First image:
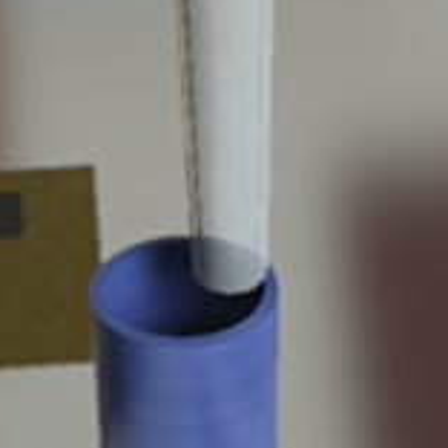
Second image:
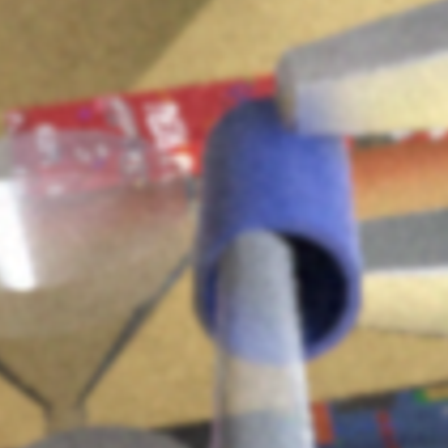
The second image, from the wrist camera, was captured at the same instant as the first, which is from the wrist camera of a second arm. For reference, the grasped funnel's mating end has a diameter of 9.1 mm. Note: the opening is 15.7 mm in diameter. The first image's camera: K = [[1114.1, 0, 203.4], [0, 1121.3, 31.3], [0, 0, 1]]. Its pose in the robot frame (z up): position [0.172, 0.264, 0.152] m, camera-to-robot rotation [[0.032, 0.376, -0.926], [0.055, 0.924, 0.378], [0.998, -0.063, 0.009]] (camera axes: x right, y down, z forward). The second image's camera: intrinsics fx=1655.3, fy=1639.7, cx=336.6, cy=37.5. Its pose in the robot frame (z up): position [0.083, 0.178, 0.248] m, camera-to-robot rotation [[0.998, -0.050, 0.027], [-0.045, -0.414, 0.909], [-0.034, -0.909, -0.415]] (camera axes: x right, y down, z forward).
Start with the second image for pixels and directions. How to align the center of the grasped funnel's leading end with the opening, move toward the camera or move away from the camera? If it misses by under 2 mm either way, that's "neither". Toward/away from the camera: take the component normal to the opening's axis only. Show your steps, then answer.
The second image: tip at [254, 259], opening at [277, 294]
The first image: tip at [229, 270], opening at [184, 286]
Let g be the gap along the axis, d the offset away from the second image's camera, and s the offset to the right in the second image
s ≈ -2.4 mm
In the second image it looks -3.7 mm out along the axis: 0.51 g + 0.86 d + 0.01 s = -3.7
In the first image it looks 1.4 mm out along the axis: 0.82 g + 0.03 d - 0.57 s = 1.4
Solving: g = 0.2 mm, d = -4.4 mm
Answer: away
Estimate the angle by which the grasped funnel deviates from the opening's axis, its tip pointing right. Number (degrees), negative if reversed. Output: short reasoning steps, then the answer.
Tip at [254, 259]
20 mm back along its center line: [258, 366]
If it were straight, that would be at [253, 364]
The difference has a component of 5.2 px right
At about 10.59 px/mm, that's 5.2 / 10.59 = 0.5 mm
Its rear end leans asin(0.5 / 20) = 1° that way, so its tip points left
Answer: -1
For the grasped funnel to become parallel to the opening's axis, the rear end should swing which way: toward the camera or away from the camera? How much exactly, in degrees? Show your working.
Tip at [254, 259]
20 mm back along its center line: [258, 366]
If it were straight, that would be at [253, 364]
The difference has a component of 2.5 px away from the camera
At about 8.92 px/mm, that's 2.5 / 8.92 = 0.3 mm
Its rear end leans asin(0.3 / 20) = 1° that way, so its tip points toward the camera
Answer: toward, 1 degree
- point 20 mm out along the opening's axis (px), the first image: [180, 100]
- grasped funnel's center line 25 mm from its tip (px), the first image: [224, 39]
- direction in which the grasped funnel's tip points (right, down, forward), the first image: [0.03, 0.92, 0.40]
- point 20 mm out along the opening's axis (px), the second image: [279, 401]
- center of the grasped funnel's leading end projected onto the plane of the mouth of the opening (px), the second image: [254, 258]
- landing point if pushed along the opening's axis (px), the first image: [229, 272]
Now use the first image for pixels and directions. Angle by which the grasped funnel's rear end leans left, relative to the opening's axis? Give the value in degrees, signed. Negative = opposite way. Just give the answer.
1
